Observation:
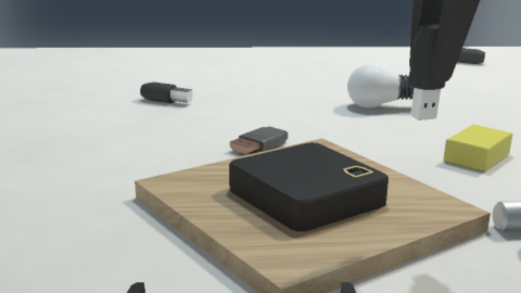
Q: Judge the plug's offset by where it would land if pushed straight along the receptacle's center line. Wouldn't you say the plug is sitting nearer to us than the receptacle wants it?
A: Yes
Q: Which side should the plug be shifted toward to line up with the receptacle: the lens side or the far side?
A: the far side
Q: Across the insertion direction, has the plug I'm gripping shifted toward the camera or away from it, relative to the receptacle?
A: It has shifted toward the camera.
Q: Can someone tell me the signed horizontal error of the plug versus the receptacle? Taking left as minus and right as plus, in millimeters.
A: +24 mm
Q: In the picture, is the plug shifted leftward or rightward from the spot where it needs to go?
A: It's shifted rightward.
